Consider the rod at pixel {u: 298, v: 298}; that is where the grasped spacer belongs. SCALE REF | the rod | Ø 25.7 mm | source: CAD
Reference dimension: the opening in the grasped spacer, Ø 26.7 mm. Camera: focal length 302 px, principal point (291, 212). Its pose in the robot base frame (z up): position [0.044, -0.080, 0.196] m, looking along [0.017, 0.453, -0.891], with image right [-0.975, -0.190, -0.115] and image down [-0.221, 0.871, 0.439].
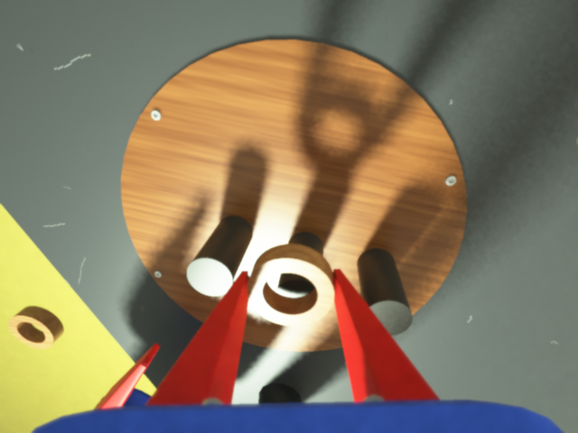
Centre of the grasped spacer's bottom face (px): (292, 277)
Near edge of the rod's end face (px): (301, 279)
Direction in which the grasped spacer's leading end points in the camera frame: [0.09, -0.47, 0.88]
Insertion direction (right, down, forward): [0.11, -0.44, 0.89]
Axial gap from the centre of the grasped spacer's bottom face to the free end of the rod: 5.4 mm
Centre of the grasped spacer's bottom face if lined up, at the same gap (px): (297, 305)
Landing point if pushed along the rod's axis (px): (293, 270)
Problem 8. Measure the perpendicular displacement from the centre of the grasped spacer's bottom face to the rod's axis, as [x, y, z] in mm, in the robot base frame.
[-6.1, 17.5, 0.0]
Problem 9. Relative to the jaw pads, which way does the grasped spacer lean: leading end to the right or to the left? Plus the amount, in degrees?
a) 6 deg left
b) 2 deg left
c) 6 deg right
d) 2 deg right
c
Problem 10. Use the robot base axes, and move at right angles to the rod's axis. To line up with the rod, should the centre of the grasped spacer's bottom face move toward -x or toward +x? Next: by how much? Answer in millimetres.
-x, 6.1 mm
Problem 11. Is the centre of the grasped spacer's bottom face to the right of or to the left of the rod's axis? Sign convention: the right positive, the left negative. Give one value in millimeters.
-4.8
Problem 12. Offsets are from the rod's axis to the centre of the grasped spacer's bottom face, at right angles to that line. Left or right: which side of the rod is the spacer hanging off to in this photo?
left
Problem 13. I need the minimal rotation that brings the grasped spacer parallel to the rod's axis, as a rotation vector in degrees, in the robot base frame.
[1, 2, 0]
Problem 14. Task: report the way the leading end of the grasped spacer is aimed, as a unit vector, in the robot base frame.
[0.03, -0.03, -1.00]
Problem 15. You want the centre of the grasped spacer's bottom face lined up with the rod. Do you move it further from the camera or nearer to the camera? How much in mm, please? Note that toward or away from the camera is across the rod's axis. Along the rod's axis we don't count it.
Further, 17.9 mm
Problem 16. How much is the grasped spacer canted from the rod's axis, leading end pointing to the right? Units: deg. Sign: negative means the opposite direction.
-1
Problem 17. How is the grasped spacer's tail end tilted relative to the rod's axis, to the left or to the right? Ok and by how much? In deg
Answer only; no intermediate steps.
Right, 1 deg
